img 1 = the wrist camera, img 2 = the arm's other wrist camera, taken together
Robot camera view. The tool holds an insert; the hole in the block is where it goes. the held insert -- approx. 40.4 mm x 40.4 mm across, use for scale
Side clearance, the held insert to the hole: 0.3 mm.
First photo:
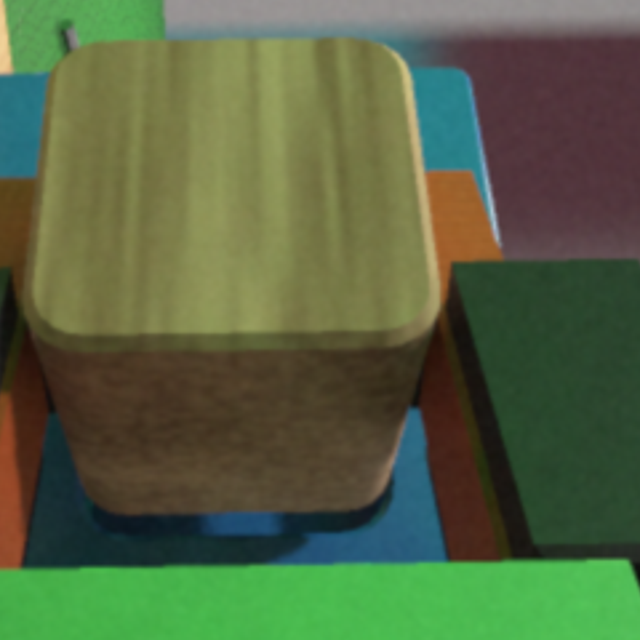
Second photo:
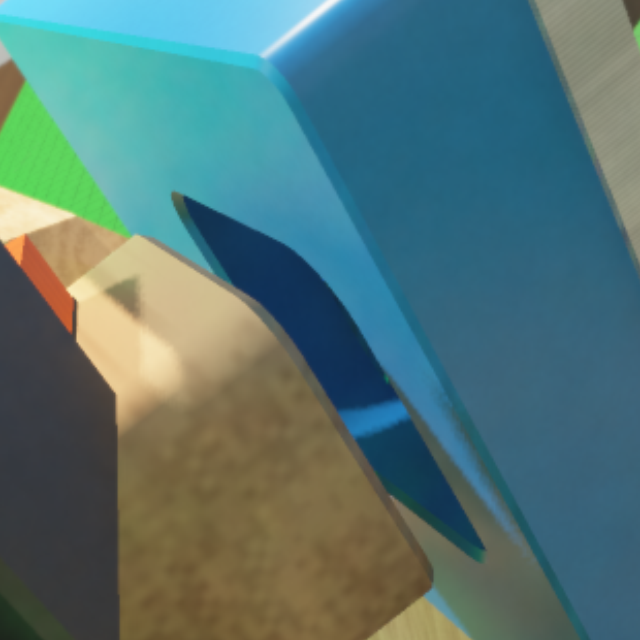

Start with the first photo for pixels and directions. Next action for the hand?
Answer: It's lined up and straight, so push it straight in.
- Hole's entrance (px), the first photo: (233, 391)
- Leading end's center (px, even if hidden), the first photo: (233, 375)
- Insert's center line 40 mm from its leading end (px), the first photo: (230, 201)
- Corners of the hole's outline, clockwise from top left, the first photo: (97, 272), (366, 268), (391, 529), (79, 534)
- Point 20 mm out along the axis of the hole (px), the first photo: (232, 320)
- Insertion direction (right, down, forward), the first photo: [0.00, 0.55, 0.84]
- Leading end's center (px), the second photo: (285, 399)
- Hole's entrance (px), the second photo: (321, 371)
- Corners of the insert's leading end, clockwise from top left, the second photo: (139, 228), (275, 312), (447, 589), (291, 456)
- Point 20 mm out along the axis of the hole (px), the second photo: (178, 483)
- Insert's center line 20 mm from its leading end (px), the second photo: (142, 511)
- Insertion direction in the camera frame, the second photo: [0.79, -0.62, -0.01]
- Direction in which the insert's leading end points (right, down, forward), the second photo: [0.79, -0.62, -0.01]
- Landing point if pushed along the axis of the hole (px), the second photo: (320, 371)
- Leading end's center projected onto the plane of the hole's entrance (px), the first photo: (233, 391)
